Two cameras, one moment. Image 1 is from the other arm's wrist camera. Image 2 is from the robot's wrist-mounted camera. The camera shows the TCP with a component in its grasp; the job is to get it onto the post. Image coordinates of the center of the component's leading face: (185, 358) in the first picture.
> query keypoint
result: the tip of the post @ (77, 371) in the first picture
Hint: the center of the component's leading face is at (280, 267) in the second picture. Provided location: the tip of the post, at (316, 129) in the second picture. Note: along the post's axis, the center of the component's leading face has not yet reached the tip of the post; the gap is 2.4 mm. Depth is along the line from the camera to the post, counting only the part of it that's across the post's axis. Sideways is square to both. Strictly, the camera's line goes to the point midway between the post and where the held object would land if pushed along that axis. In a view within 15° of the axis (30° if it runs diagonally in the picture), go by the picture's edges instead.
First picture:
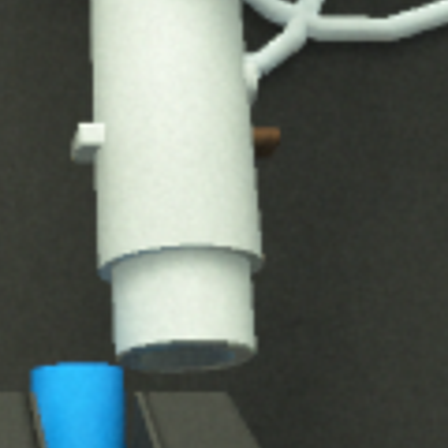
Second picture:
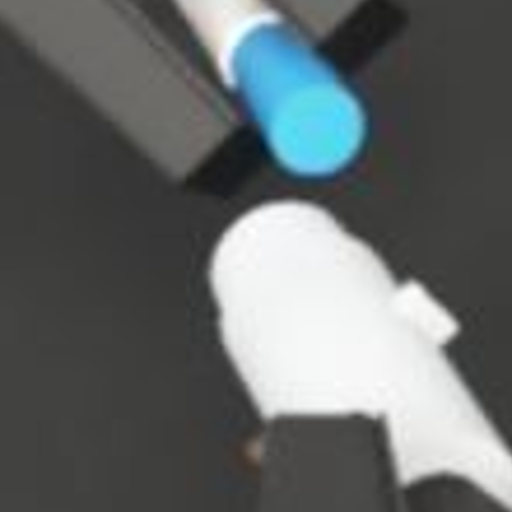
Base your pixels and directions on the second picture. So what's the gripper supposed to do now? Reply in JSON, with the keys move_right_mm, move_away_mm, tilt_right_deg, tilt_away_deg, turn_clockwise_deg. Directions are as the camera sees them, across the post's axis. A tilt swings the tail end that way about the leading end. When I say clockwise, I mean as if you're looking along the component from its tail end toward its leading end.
{"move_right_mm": 10.3, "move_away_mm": -9.8, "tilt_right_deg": -1, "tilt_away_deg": -3, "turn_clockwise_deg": 0}
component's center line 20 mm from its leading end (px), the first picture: (174, 178)
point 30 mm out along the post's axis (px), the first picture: (68, 86)
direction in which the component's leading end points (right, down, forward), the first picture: [0.00, 0.97, -0.26]
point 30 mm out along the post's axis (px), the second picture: (400, 250)
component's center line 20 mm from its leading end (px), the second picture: (338, 362)
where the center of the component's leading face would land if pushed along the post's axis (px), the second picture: (275, 257)
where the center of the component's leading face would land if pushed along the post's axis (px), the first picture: (186, 381)
